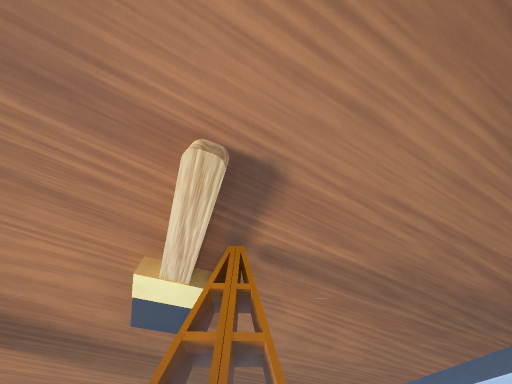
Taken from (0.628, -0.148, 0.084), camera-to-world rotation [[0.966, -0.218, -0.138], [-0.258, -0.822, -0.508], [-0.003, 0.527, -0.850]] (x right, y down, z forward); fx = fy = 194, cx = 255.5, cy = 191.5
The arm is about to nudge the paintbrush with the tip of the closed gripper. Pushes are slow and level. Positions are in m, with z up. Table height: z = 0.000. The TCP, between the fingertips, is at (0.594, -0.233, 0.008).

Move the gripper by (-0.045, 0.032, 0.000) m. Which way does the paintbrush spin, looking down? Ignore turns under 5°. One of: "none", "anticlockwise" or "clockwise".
anticlockwise

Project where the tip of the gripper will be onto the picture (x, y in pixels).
(136, 230)

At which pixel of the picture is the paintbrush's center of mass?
(175, 277)

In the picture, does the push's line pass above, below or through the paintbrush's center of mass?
Above it

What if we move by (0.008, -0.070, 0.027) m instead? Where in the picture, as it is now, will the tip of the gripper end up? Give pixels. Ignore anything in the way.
(277, 359)

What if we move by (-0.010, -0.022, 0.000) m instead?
(233, 280)

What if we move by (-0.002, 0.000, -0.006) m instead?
(234, 247)

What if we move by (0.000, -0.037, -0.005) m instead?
(253, 283)
